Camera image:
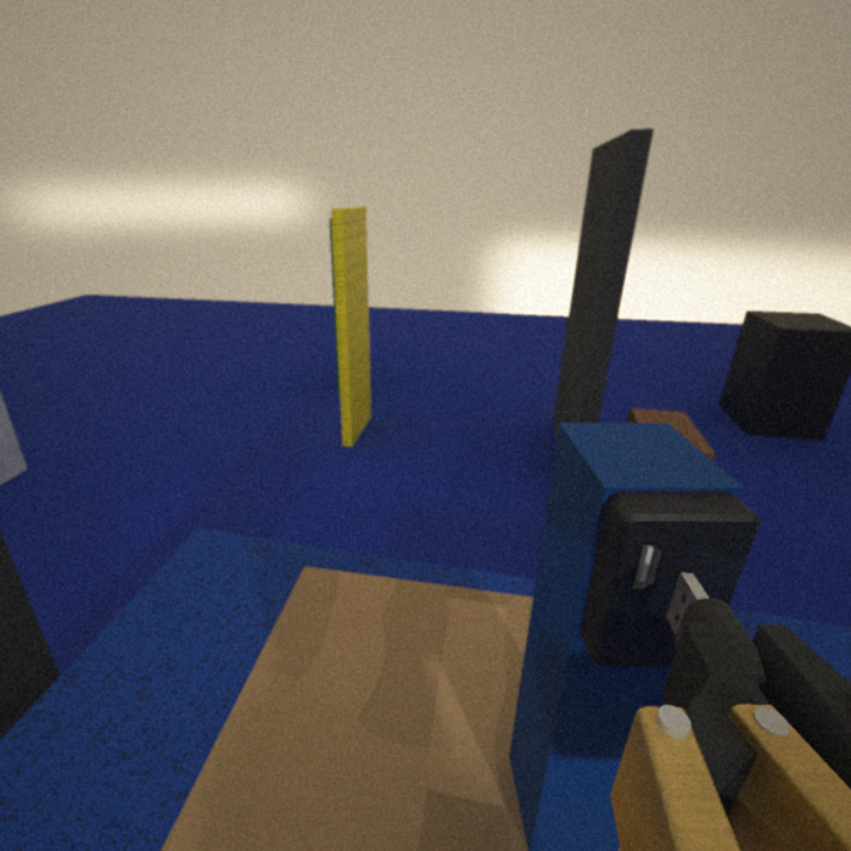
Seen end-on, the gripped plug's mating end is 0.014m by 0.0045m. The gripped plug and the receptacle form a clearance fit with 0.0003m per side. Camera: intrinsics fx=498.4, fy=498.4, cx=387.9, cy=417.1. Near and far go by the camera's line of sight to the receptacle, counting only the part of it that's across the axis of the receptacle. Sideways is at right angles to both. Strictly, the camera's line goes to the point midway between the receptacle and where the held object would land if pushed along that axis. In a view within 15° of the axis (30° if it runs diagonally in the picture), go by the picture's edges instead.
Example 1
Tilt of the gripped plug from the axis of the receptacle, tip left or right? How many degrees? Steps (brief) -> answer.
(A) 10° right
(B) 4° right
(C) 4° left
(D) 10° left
Tip at (682, 595)
10 mm back along its center line: (702, 628)
If it were straight, that would be at (705, 628)
The difference has a component of 3.2 px left
At about 4.74 px/mm, that's 3.2 / 4.74 = 0.7 mm
Its back end leans asin(0.7 / 10) = 4° that way, so its tip points right
So: B

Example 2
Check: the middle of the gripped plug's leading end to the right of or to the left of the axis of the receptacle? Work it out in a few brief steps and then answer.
Tip at (682, 595), receptacle at (647, 567)
Gap along the axis ≈ 10.7 mm
Pushed straight in, it lands at (660, 564)
Its miss has a component of 12.3 px right
Scale that way ≈ 4.01 px/mm
Offset = 12.3 / 4.01 = 3.1 mm
So: Right

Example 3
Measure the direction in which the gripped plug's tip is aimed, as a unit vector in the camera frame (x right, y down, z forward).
[0.09, -0.43, 0.90]

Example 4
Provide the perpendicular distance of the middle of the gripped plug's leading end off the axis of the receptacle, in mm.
3.3 mm
